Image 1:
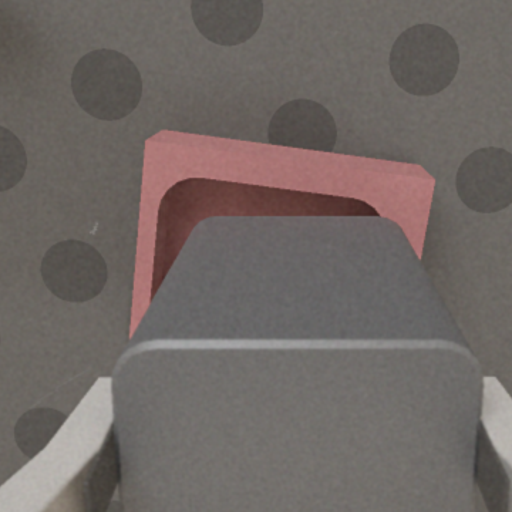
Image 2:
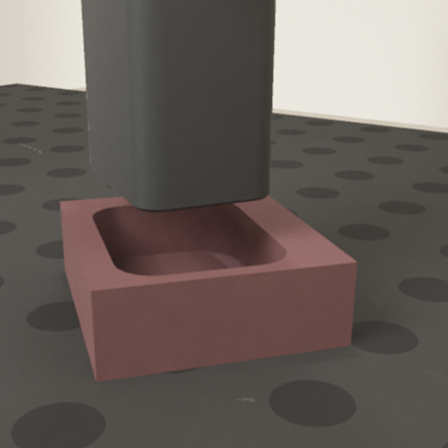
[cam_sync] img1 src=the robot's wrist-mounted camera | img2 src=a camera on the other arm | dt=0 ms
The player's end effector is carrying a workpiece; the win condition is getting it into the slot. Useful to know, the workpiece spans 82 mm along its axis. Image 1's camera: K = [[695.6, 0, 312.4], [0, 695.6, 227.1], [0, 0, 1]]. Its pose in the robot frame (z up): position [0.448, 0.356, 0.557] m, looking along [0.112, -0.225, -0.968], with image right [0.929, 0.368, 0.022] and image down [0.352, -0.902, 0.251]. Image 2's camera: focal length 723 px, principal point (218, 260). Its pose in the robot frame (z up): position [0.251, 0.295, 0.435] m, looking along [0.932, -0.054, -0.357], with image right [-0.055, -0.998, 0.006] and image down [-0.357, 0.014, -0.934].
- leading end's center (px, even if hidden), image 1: (297, 290)
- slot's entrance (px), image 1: (266, 270)
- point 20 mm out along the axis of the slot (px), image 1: (263, 294)
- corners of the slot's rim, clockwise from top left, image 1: (161, 172), (392, 203), (364, 362), (146, 335)
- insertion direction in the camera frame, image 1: [-0.02, -0.25, 0.97]
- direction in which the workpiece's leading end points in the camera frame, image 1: [-0.02, -0.25, 0.97]
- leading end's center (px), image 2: (175, 182)
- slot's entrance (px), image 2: (182, 232)
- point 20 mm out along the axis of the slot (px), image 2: (182, 168)
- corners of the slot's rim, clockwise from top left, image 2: (87, 208), (227, 197), (299, 261), (120, 279)
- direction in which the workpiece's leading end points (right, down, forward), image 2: [-0.01, 0.93, 0.36]
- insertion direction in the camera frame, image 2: [-0.01, 0.93, 0.36]
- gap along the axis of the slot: 13 mm
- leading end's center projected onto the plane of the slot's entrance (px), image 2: (175, 223)
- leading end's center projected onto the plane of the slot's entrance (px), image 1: (297, 274)
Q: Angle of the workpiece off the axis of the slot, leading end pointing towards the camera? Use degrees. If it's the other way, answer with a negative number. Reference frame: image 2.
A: 0
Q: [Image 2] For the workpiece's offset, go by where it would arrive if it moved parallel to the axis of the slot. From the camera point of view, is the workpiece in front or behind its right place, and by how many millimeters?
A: Behind, 9 mm
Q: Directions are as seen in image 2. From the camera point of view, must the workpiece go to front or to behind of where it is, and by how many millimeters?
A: To front, 9 mm
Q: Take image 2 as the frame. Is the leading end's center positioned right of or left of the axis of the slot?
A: left
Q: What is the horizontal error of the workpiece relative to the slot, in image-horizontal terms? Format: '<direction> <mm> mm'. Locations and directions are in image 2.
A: left 2 mm
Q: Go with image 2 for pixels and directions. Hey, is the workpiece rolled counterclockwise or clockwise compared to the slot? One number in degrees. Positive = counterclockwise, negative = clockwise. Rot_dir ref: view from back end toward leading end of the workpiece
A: 8
